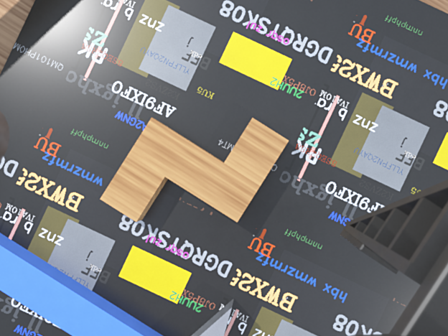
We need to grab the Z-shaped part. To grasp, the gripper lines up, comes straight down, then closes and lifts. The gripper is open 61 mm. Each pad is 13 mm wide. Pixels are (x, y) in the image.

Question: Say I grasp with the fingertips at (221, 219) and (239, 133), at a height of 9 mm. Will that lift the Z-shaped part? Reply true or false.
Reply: false
